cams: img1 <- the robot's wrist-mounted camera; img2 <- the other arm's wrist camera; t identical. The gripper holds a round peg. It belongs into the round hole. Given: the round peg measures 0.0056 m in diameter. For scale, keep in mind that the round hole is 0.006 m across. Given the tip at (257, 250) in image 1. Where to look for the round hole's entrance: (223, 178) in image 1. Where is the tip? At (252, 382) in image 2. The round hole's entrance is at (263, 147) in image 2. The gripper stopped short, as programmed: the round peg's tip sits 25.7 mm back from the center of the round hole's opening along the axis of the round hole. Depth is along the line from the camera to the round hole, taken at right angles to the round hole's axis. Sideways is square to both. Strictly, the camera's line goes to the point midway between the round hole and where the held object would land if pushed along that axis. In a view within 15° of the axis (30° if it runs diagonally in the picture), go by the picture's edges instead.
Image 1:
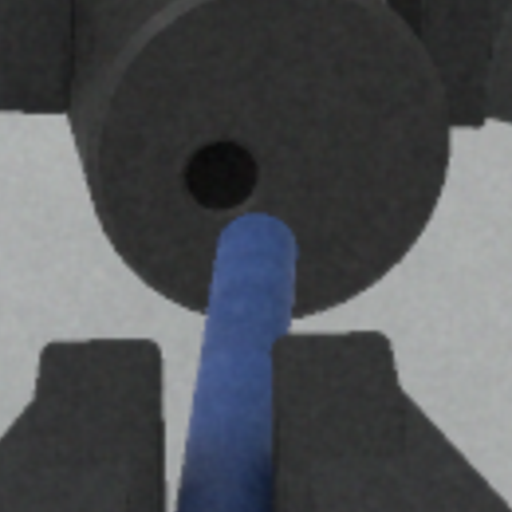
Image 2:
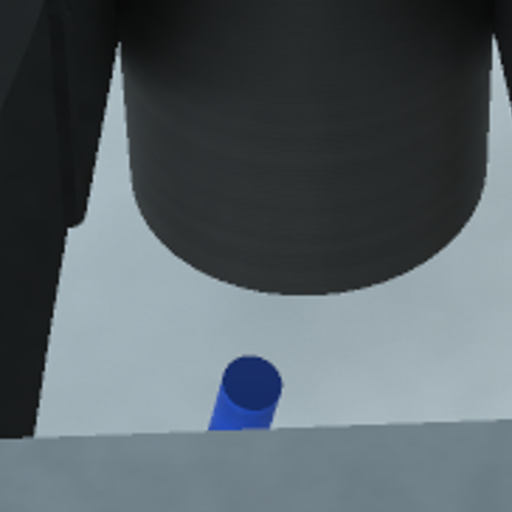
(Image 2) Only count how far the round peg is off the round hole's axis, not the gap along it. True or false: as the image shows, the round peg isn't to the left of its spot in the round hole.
False
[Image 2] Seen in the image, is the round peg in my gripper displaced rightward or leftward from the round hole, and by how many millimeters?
Leftward, 2 mm
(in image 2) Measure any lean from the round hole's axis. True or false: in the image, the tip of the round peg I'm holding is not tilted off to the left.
True
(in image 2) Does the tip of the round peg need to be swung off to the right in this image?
No.
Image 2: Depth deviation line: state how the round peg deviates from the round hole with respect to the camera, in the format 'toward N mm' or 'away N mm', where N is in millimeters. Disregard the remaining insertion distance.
toward 3 mm
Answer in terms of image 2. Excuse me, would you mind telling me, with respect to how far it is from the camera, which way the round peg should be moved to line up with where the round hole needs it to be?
Farther from the camera
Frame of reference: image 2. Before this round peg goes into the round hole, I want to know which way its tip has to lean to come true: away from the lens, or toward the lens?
Away from the lens
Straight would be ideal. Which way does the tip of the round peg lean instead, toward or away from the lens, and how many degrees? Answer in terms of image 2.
Toward the lens, 6°
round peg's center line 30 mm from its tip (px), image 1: (230, 468)
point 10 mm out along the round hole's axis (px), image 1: (242, 219)
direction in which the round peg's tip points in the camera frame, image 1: [0.02, -0.36, 0.93]
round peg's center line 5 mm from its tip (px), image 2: (243, 414)
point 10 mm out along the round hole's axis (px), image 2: (266, 231)
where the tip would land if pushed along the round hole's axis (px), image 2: (243, 175)
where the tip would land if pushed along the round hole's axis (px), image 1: (205, 139)
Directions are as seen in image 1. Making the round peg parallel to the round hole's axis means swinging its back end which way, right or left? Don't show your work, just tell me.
right
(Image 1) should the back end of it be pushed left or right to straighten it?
right
